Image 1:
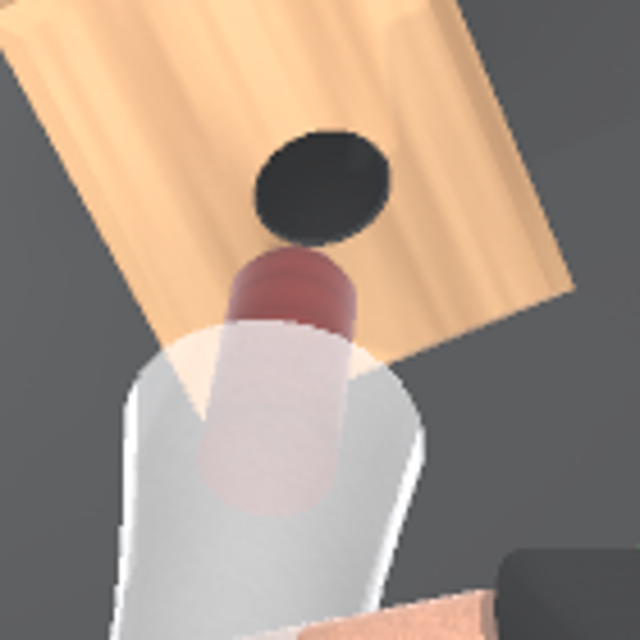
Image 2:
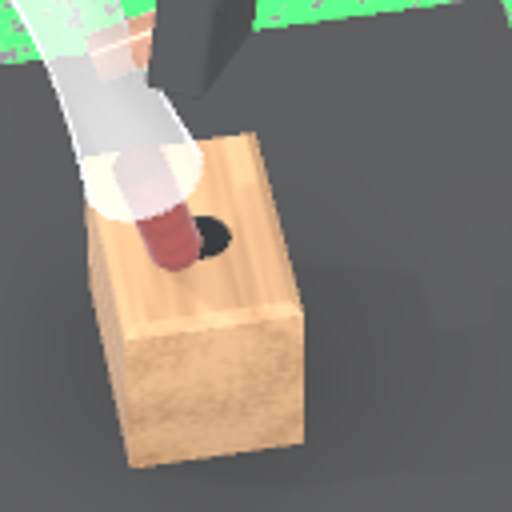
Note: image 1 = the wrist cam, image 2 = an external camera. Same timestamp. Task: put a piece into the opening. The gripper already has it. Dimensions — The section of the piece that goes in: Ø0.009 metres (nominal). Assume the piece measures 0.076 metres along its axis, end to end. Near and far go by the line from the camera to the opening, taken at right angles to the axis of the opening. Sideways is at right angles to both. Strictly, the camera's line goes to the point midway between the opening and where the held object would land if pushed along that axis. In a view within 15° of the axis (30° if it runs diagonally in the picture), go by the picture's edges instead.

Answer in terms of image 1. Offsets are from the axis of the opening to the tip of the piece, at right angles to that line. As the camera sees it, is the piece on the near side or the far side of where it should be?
the far side
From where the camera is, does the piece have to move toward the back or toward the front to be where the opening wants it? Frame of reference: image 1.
front
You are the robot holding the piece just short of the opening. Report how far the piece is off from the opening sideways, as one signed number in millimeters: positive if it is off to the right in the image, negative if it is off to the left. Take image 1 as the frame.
-4 mm
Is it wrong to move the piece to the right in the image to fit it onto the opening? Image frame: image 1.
No
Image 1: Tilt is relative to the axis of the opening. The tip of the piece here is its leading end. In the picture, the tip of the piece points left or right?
right
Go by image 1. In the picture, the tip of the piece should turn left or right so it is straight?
left
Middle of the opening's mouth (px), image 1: (322, 189)
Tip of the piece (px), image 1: (295, 285)
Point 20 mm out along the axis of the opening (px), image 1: (387, 341)
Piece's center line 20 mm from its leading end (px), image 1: (268, 450)
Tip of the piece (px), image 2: (179, 255)
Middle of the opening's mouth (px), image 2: (201, 237)
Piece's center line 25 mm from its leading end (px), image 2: (132, 148)
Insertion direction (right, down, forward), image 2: [0.02, 0.76, 0.66]
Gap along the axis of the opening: 2 mm
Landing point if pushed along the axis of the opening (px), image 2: (179, 264)
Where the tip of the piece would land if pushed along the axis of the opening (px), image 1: (289, 269)
